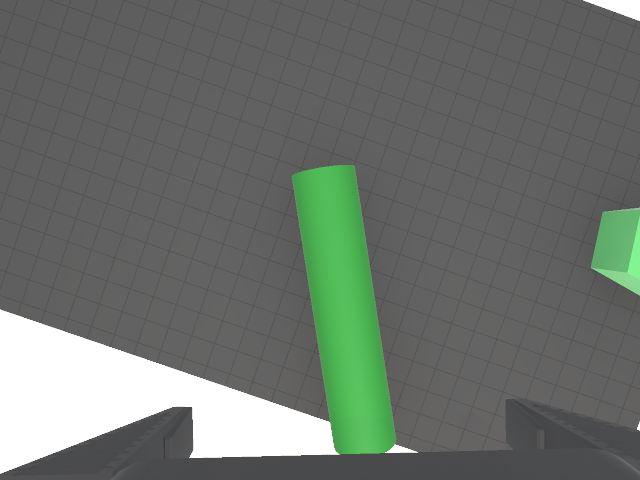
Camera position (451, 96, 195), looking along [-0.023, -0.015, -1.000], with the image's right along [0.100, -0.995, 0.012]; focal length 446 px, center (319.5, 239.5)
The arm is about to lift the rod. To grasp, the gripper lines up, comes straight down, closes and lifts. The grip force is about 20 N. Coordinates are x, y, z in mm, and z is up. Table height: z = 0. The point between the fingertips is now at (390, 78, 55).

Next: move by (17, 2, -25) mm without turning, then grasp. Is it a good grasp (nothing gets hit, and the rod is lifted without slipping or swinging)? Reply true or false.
false
